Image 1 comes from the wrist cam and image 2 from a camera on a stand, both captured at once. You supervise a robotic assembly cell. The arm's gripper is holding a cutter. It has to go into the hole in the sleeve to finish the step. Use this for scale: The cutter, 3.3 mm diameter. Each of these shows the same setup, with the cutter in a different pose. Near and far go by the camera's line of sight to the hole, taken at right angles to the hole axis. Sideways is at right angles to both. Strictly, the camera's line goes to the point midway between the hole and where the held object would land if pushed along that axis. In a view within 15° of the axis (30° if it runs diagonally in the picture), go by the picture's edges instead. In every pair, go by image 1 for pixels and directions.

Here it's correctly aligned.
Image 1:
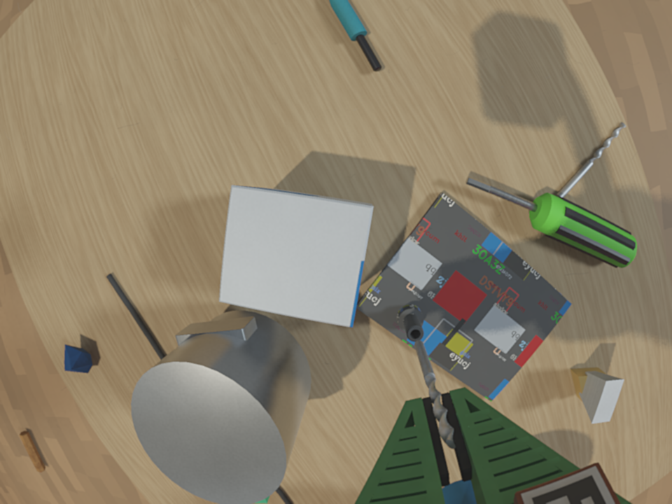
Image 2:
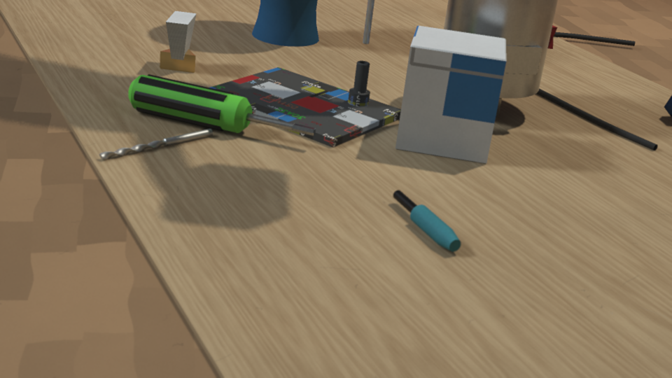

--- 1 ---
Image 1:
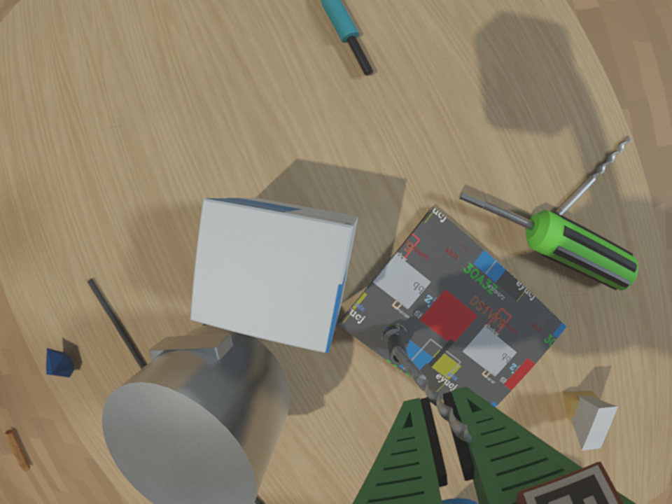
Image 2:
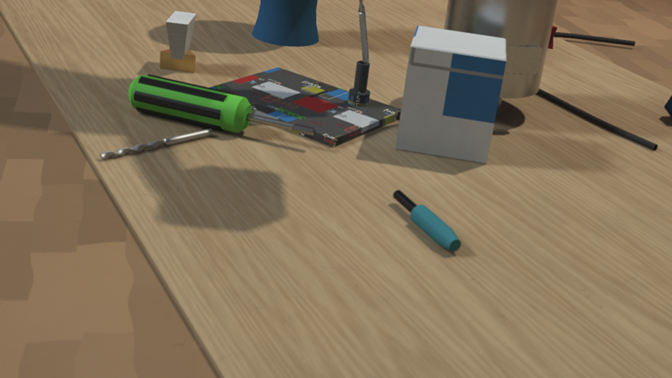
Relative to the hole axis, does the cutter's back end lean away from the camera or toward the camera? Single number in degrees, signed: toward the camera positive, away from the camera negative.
+1

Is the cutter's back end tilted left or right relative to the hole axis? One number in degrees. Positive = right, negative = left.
+12

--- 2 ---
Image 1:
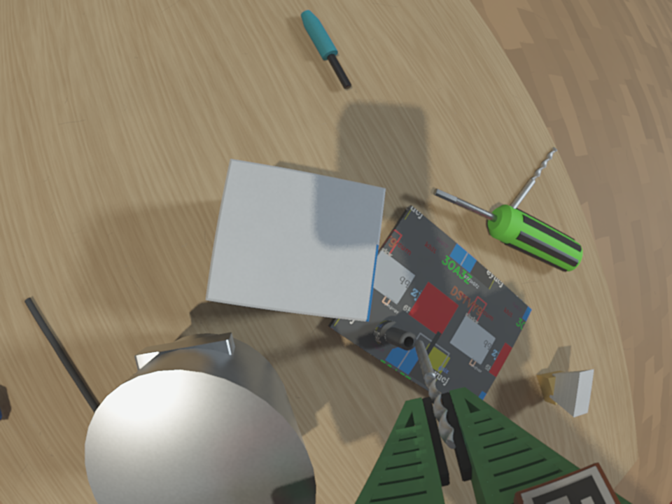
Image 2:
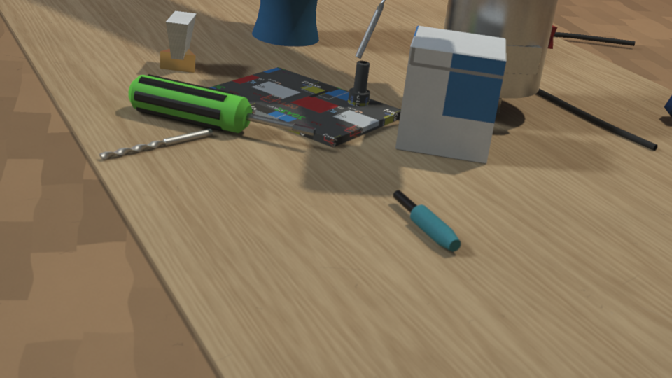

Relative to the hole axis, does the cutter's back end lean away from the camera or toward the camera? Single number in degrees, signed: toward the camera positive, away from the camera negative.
+12

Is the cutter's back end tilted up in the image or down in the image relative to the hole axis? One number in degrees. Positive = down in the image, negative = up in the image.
+18

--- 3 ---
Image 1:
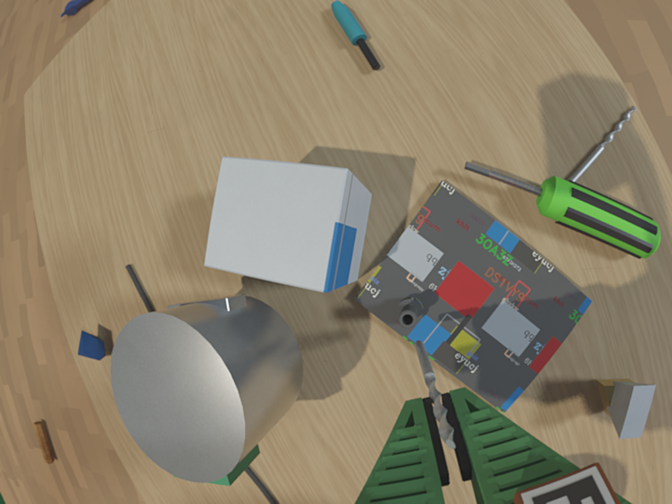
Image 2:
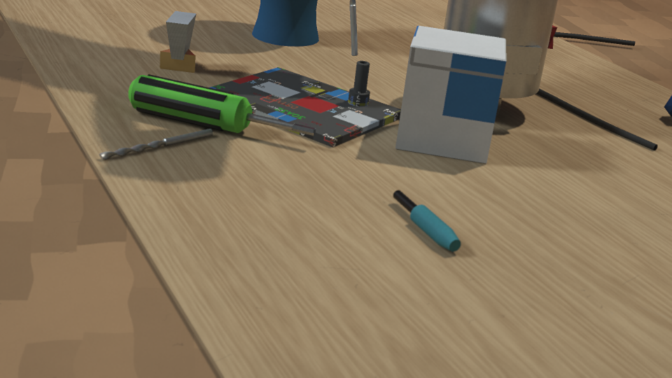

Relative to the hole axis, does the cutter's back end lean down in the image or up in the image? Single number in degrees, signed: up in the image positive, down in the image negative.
-8

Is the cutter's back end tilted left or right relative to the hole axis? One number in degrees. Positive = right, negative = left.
+9
